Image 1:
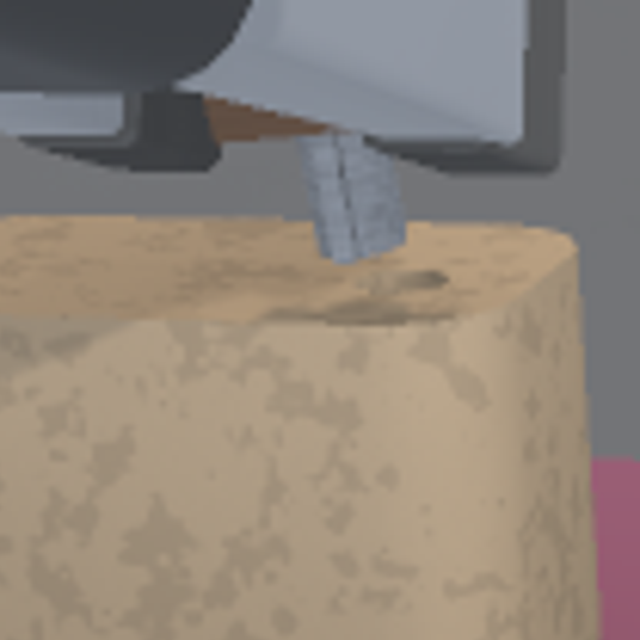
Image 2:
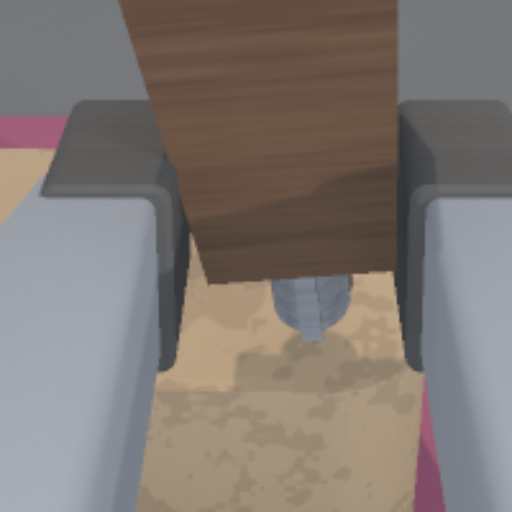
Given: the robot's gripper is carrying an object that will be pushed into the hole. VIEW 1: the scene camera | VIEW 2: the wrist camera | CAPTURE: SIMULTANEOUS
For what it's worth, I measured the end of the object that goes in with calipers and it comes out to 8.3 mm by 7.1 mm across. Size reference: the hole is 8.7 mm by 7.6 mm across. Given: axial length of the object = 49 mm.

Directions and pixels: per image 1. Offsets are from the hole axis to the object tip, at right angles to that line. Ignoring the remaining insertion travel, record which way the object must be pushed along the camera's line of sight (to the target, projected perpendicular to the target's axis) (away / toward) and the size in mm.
Away, 7 mm
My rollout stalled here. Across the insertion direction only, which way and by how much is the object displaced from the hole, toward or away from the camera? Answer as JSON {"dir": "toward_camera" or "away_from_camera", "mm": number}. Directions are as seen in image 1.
{"dir": "toward_camera", "mm": 7}
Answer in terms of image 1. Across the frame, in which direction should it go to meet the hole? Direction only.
right
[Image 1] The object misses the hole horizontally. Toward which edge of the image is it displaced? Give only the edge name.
left
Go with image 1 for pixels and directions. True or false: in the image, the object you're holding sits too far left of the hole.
True
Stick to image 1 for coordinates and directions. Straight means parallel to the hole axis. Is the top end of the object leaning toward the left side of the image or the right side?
Left side
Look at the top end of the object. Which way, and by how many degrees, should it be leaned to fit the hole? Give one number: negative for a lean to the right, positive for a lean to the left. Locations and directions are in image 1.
-7°
